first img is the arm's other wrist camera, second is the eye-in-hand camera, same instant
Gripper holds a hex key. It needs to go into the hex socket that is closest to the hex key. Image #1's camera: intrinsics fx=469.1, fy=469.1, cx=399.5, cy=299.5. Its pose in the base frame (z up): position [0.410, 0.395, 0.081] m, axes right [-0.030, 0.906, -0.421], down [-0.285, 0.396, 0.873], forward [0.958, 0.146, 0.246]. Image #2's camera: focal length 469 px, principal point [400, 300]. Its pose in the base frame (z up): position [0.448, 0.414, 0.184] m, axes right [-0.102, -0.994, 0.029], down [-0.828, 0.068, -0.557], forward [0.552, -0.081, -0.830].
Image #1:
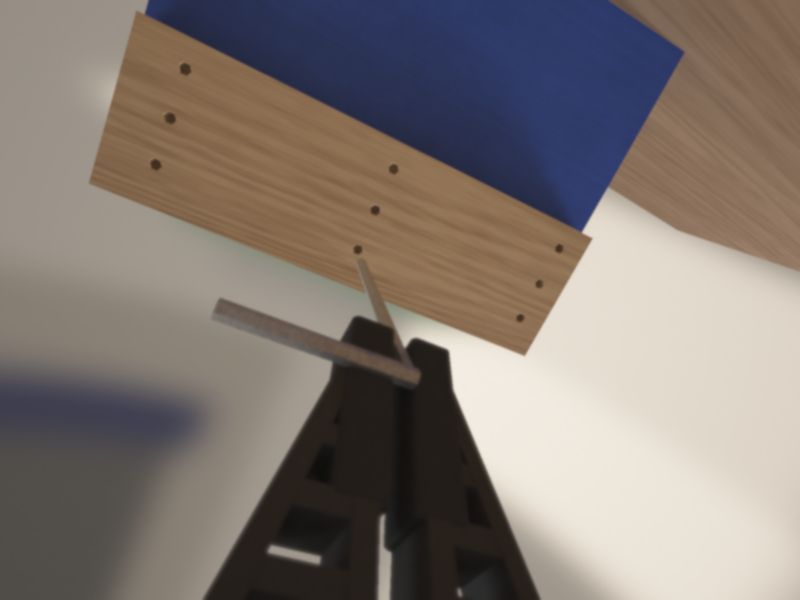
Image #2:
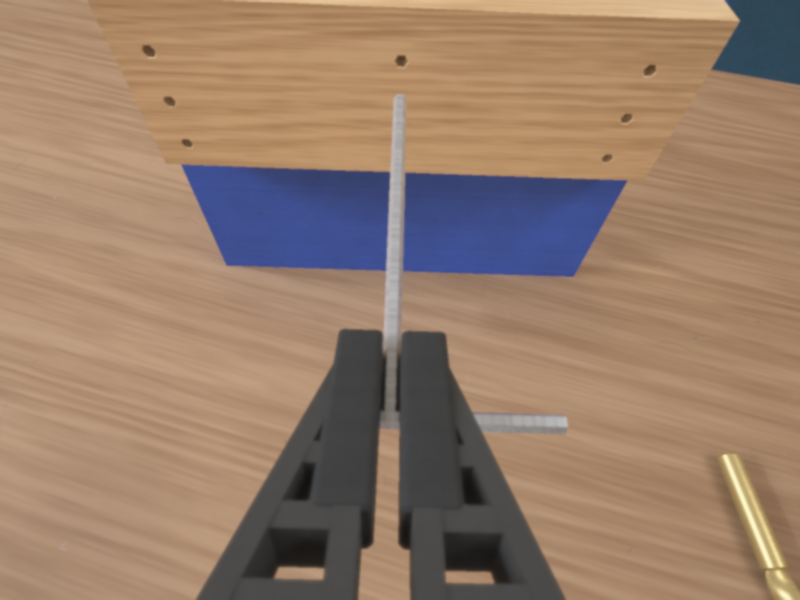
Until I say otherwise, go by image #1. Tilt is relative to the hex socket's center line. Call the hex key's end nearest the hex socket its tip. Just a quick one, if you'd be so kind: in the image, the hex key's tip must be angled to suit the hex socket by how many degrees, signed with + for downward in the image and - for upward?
-3°
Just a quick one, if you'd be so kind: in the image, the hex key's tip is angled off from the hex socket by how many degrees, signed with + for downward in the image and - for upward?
+3°
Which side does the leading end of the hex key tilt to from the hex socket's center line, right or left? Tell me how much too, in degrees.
1° left
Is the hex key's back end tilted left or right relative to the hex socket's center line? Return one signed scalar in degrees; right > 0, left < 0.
1
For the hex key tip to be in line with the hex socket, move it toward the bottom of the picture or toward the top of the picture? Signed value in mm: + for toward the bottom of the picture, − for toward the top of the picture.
-0.1
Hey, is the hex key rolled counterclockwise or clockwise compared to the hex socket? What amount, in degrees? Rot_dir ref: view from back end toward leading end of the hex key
0°
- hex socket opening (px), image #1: [357, 249]
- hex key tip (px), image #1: [360, 262]
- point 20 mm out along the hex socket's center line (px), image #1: [361, 264]
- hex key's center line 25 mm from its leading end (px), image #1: [368, 281]
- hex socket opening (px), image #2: [401, 61]
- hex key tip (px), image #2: [400, 98]
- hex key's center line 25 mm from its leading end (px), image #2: [397, 168]
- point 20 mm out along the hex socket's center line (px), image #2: [400, 104]
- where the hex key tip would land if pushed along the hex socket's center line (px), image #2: [401, 61]
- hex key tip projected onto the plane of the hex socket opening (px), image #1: [357, 249]
